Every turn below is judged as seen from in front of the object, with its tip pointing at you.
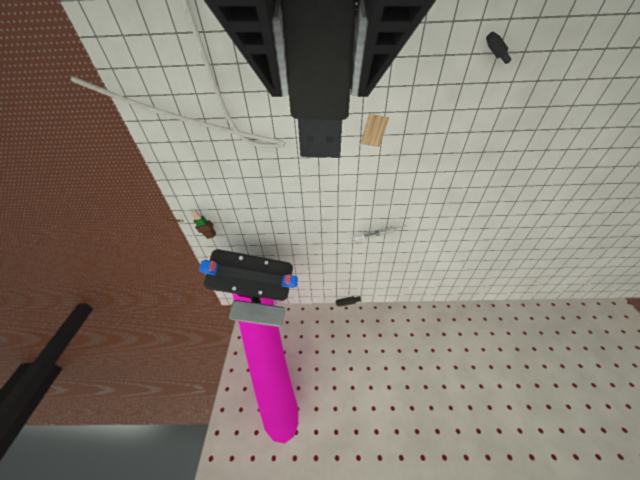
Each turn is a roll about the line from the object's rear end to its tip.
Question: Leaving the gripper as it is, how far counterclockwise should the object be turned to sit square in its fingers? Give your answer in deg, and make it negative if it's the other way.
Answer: -5
